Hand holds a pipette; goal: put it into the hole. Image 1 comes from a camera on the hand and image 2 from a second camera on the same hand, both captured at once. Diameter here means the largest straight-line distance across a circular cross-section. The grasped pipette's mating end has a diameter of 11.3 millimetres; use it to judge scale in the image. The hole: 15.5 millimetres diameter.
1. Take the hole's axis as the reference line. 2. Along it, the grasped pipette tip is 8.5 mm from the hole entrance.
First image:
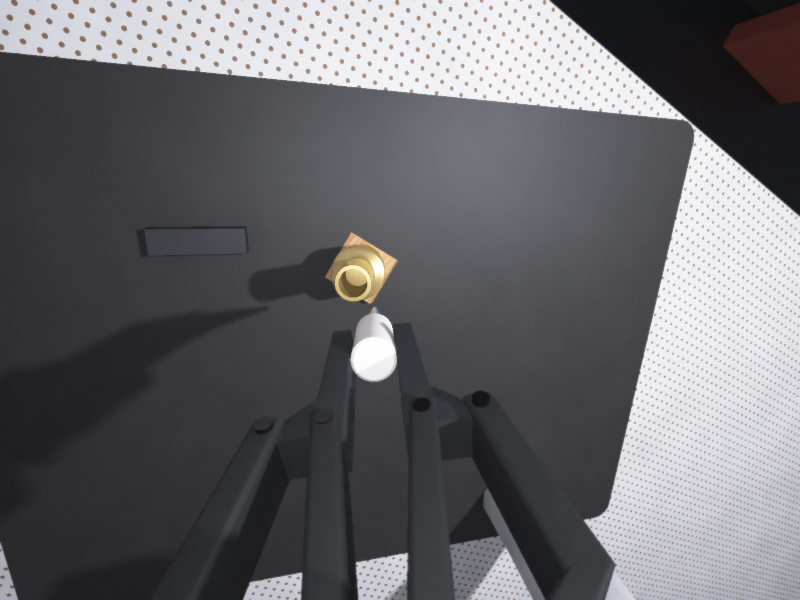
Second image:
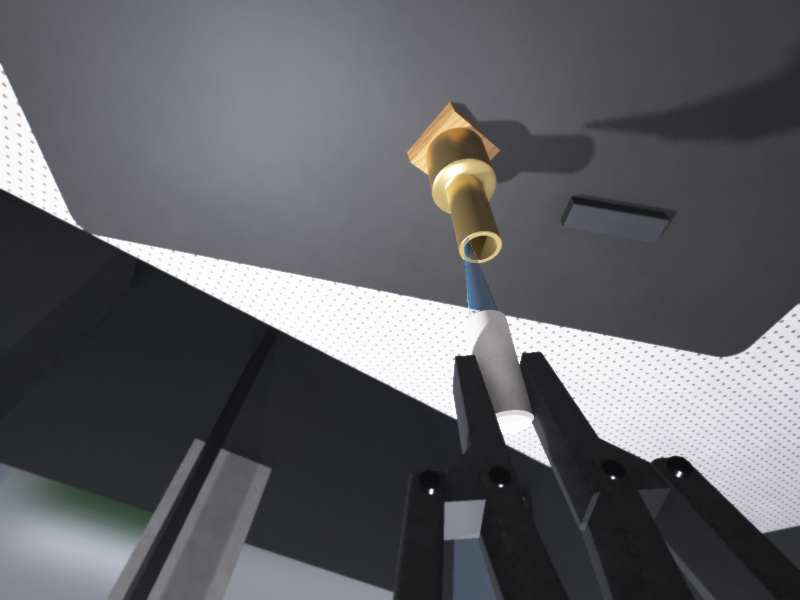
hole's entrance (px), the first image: (353, 283)
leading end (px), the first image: (374, 309)
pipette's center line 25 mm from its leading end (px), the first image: (374, 319)
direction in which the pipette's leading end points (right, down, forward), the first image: [-0.06, -0.18, 0.98]
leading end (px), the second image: (466, 238)
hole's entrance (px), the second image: (480, 248)
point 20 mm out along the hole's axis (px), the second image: (489, 279)
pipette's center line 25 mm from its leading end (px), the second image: (475, 281)
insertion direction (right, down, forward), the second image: [-0.06, -0.76, 0.65]
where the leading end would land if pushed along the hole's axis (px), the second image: (462, 225)
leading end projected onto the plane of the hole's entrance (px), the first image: (375, 305)

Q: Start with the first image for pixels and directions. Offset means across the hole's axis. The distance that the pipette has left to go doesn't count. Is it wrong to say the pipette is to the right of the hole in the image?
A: No

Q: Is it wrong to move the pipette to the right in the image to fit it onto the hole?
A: Yes

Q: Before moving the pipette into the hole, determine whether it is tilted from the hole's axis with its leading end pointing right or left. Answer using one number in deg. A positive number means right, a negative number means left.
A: -1

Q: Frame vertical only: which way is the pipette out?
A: Toward the bottom

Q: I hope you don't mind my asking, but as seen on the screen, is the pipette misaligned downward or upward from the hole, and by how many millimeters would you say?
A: Downward, 12.4 mm
